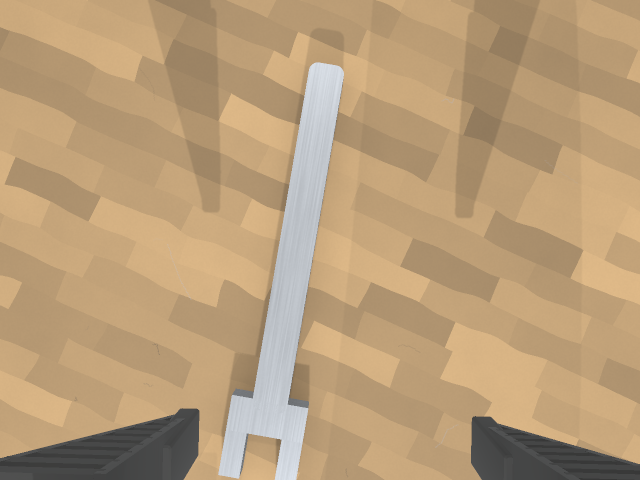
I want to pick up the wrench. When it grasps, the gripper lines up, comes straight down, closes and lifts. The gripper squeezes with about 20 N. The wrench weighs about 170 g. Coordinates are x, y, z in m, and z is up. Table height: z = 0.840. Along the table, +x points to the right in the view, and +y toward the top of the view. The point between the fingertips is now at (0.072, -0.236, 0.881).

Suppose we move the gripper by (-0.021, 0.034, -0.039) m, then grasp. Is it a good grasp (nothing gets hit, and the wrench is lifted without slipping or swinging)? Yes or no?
Yes
